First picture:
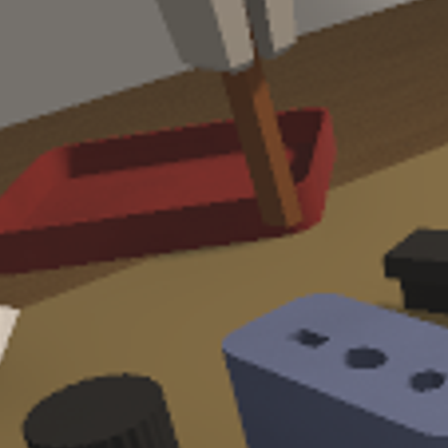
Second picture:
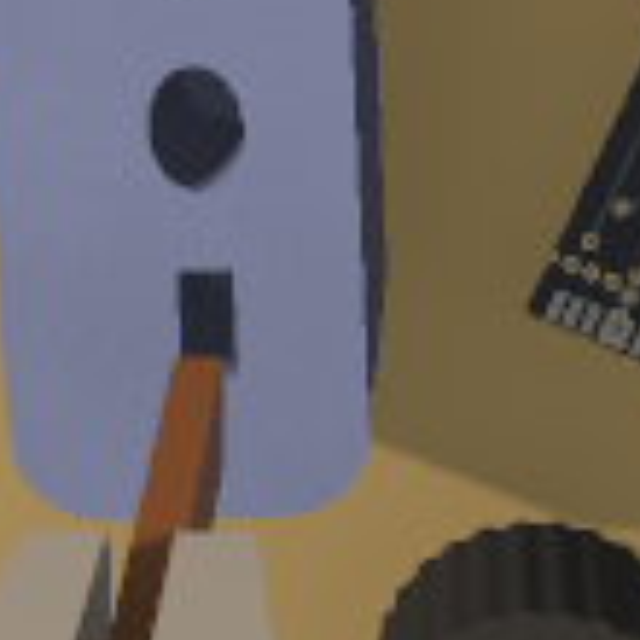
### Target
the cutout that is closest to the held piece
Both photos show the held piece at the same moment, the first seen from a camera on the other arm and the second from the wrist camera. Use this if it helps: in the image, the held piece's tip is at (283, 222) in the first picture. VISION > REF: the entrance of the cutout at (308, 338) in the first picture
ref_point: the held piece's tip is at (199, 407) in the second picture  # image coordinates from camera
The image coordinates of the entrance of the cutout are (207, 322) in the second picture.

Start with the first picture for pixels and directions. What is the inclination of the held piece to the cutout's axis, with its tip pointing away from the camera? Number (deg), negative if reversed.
-5
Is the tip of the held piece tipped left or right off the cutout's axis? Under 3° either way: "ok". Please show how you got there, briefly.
Tip at (283, 222)
20 mm back along its center line: (256, 125)
If it were straight, that would be at (263, 126)
The difference has a component of 6.5 px left
At about 5.09 px/mm, that's 6.5 / 5.09 = 1.3 mm
Its rear end leans asin(1.3 / 20) = 4° that way, so its tip points right
Final answer: Right
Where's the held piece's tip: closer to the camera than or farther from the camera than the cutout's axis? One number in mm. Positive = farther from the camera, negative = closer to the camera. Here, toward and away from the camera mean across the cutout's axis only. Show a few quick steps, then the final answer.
The first picture: tip at (283, 222), cutout at (308, 338)
The second picture: tip at (199, 407), cutout at (207, 322)
Let g be the gap along the axis, d the offset away from the first picture's camera, and s the offset to the right in the first picture
s ≈ -0.1 mm
In the first picture it looks 24.2 mm out along the axis: 0.9 g + 0.43 d = 24.2
In the second picture it looks 6.6 mm out along the axis: 0.36 g + 0.89 d - 0.27 s = 6.6
Solving: g = 29.0 mm, d = -4.3 mm
Final answer: -4.3
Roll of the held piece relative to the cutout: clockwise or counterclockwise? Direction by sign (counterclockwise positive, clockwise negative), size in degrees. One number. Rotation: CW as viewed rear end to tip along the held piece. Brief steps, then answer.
Across its tip, its midline runs from (275, 225) to (290, 219)
Matched to the cutout, that would run from (276, 225) to (290, 218)
So it's rolled about 2° clockwise
Final answer: -2
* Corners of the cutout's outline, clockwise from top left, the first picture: (285, 337), (302, 328), (331, 338), (314, 348)
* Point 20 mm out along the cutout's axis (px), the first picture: (290, 254)
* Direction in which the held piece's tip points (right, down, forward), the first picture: [0.24, 0.87, 0.43]
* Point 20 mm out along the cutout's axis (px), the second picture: (182, 406)
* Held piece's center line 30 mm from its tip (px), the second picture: (156, 617)
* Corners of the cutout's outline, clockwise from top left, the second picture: (176, 270), (232, 269), (238, 374), (182, 375)
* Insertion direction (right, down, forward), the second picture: [0.05, -0.23, 0.97]
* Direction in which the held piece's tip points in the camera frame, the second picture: [0.05, -0.34, 0.94]
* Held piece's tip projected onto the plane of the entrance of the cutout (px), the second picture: (233, 286)
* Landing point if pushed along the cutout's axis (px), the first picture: (309, 346)
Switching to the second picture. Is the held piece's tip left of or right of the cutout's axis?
Right
